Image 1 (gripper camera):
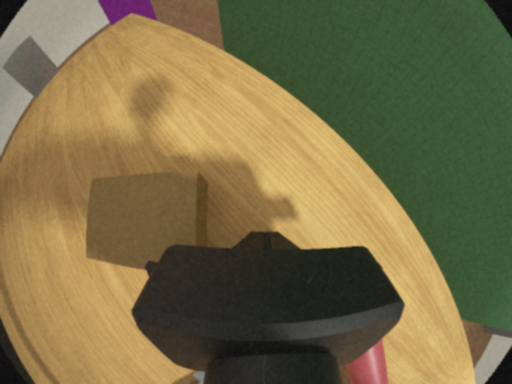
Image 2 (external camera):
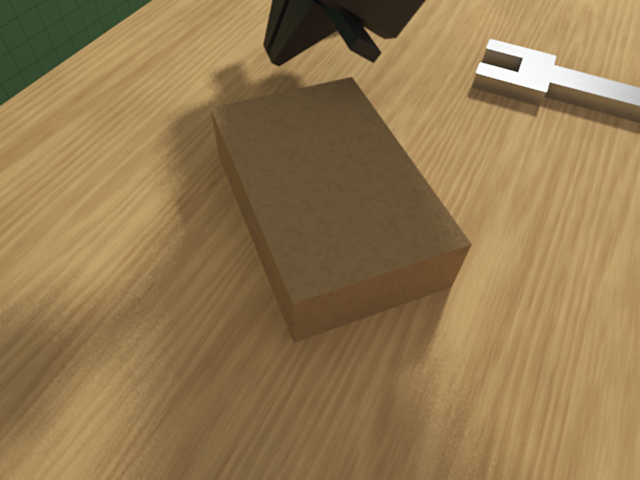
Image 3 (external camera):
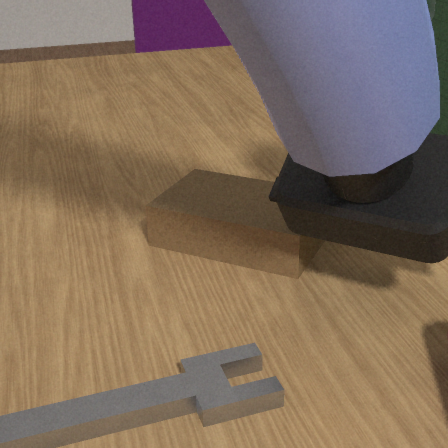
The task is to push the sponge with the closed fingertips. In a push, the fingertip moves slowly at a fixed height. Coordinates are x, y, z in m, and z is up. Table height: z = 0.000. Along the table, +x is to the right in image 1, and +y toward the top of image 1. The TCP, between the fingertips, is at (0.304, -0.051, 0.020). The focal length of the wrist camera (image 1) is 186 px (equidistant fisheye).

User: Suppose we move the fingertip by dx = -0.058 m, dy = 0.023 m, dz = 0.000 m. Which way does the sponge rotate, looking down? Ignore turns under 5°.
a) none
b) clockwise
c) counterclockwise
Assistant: c
